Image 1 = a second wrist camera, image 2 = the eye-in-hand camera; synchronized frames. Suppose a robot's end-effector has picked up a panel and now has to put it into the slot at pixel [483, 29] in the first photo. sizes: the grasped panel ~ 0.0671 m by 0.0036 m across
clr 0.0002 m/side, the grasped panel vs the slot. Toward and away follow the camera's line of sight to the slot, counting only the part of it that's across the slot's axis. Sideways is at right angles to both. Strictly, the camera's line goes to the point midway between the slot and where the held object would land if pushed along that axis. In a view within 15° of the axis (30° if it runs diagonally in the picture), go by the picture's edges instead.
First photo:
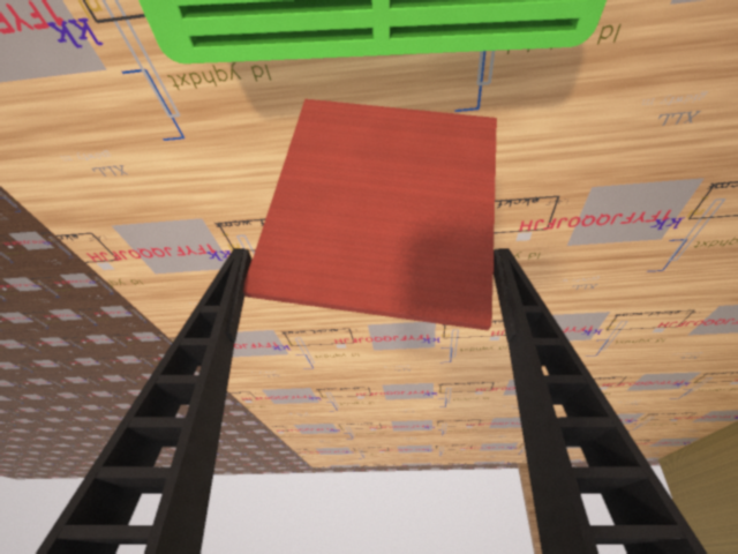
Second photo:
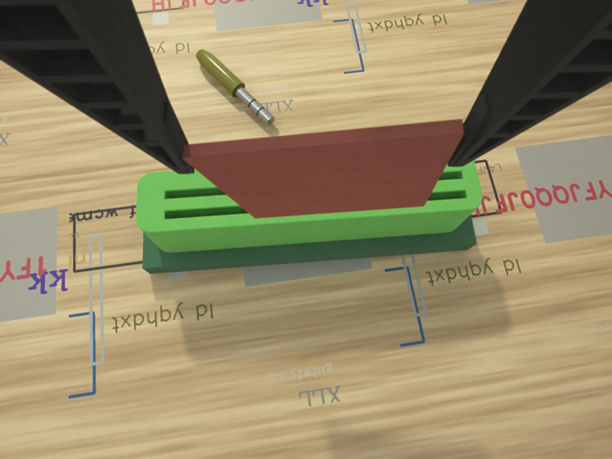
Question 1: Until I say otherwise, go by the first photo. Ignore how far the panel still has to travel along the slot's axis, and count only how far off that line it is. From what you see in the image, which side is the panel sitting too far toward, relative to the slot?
The left
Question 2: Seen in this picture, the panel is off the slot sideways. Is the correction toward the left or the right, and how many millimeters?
Toward the right, 33.7 mm
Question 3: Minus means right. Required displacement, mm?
-33.7 mm
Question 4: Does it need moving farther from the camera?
No.
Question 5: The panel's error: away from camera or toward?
Away from the camera.
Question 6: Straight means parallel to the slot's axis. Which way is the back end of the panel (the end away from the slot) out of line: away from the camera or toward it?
Away from the camera
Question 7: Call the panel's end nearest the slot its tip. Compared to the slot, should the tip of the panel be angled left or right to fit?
Left.
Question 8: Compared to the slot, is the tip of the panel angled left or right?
Right.
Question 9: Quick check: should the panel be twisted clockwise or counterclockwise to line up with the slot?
counterclockwise
